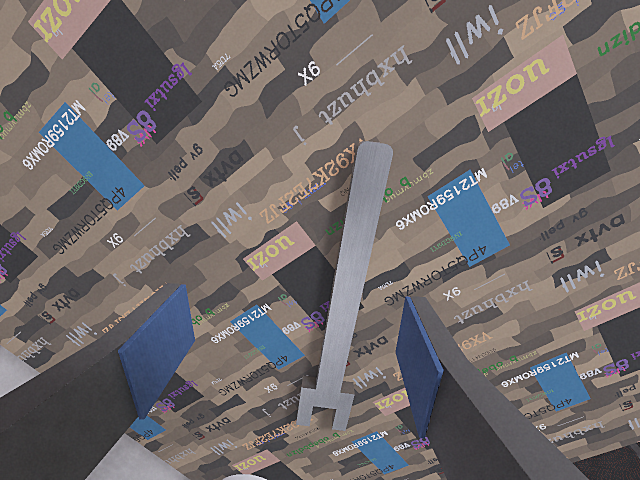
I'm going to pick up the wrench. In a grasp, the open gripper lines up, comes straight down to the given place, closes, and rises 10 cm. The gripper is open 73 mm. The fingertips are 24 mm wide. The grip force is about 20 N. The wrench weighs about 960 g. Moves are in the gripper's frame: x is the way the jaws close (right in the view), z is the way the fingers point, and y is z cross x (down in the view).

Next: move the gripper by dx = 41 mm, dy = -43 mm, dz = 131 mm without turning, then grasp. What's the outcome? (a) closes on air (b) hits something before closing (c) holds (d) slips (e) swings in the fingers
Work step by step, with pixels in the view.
Open fingertips: (323, 156) and (424, 160)
Their height above the table: 7 mm
Way in: clear.
The fingers overlap it by 7 mm from their tips.
Width at the pads: 26 mm
Once gripped, the pads press on it head-on.
Weight: about 960 g
Center of mass: (339, 325), 153 mm horizontally from the middle of where it's gripped
That's more twist than the pads can resist.
Answer: e

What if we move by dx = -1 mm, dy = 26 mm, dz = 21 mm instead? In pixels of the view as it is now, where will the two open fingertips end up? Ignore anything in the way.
(219, 330) and (379, 340)

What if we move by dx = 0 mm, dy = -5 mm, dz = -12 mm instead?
(169, 324) and (411, 338)

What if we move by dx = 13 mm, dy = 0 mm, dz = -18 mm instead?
(207, 354) and (461, 370)

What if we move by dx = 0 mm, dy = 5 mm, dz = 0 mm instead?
(193, 324) and (397, 335)
